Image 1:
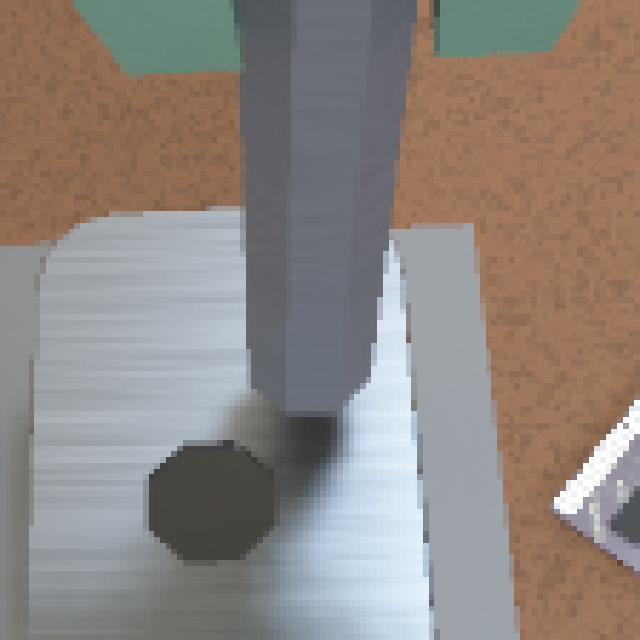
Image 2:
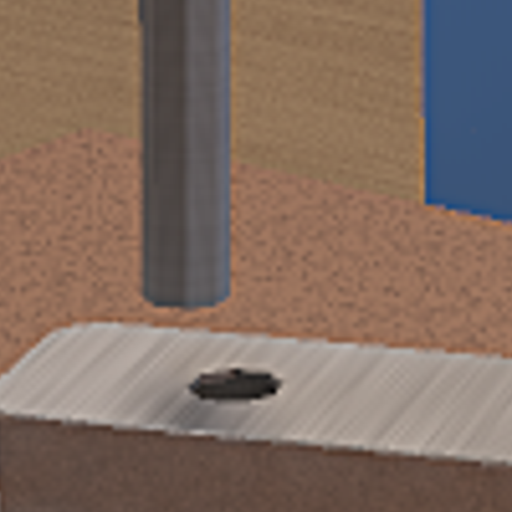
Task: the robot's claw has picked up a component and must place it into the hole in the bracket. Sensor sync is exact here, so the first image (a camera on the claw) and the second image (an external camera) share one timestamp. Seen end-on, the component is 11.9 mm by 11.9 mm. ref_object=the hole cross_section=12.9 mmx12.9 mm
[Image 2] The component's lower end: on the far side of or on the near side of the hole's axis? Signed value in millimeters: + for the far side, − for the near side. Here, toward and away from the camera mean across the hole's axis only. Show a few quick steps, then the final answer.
Image 2: tip at (185,296), hole at (235,385)
Image 1: tip at (308,359), hole at (211,500)
Let g be the gap along the axis, d the offset away from image 2's camera, and s the offset to the right in image 2
s ≈ -6.7 mm
In image 2 it looks 13.1 mm out along the axis: 0.94 g + 0.35 d = 13.1
In image 1 it looks 12.3 mm across the axis (right is positive): 0.99 d + 0.15 s = 12.3
Solving: g = 8.9 mm, d = 13.4 mm
Final answer: 13.4

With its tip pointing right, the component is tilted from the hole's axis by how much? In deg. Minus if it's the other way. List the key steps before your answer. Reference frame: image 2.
Tip at (185,296)
30 mm back along its center line: (184,96)
If it were straight, that would be at (178,98)
The difference has a component of 6.8 px right
At about 7.01 px/mm, that's 6.8 / 7.01 = 1.0 mm
Its rear end leans asin(1.0 / 30) = 2° that way, so its tip points left
Final answer: -2
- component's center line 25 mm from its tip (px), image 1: (314,232)
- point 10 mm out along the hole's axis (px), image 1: (202,462)
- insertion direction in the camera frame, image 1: [-0.01, 0.62, 0.79]
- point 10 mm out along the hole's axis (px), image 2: (233,319)
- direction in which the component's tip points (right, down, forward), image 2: [0.02, 0.96, 0.28]
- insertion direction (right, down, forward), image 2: [0.06, 0.95, 0.32]
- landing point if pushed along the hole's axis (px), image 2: (187,354)
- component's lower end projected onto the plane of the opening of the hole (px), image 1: (311,397)
